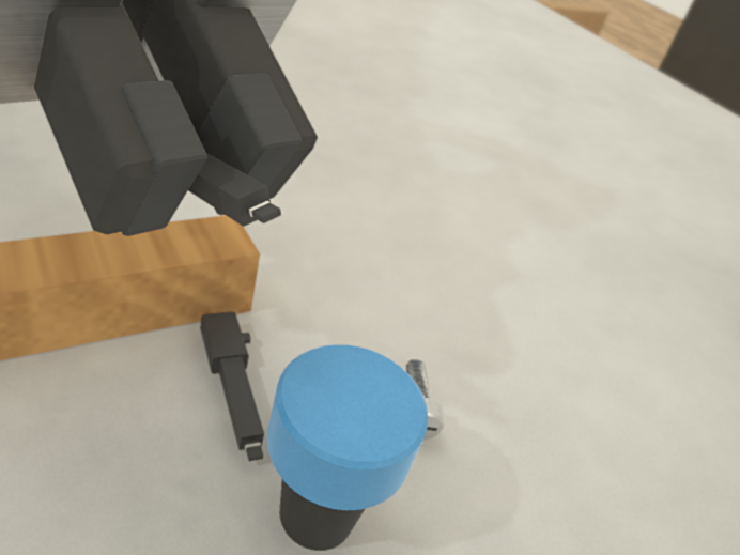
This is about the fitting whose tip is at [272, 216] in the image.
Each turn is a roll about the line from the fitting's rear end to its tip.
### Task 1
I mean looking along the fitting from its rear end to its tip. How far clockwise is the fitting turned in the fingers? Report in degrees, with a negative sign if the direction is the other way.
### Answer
12

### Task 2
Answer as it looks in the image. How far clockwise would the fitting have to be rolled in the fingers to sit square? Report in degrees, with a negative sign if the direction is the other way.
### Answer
12

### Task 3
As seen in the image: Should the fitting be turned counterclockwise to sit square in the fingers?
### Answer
no
